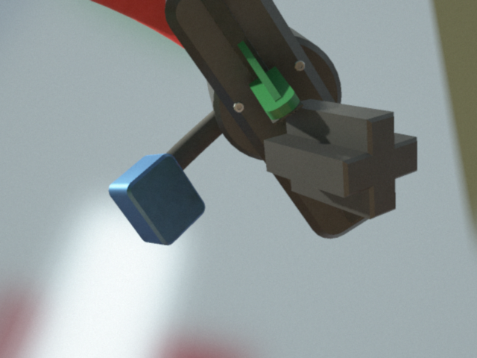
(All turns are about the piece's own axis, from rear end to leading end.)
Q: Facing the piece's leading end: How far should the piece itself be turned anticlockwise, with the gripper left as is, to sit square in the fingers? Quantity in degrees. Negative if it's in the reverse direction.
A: 27
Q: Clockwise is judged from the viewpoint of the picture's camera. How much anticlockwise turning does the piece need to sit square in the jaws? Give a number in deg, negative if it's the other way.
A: 27
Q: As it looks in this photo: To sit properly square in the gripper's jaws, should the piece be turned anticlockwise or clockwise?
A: anticlockwise
